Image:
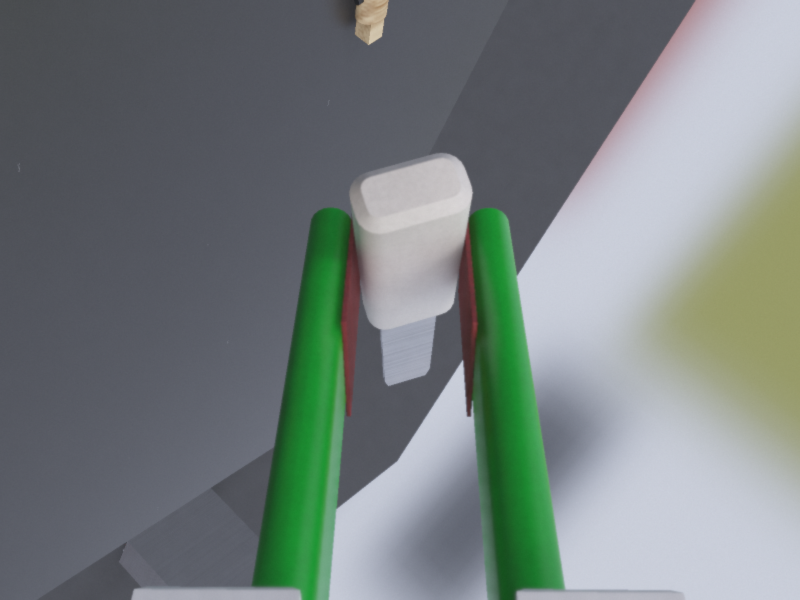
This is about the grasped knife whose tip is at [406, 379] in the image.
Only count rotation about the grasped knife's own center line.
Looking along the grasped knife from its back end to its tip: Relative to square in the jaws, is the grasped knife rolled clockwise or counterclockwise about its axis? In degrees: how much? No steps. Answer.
Counterclockwise, 17.4°
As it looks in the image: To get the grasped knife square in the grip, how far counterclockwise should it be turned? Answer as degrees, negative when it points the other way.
-17.4
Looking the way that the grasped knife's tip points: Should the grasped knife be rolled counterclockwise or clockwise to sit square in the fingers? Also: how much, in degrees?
Clockwise, 17.4°
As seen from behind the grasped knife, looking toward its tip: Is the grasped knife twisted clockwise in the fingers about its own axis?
No
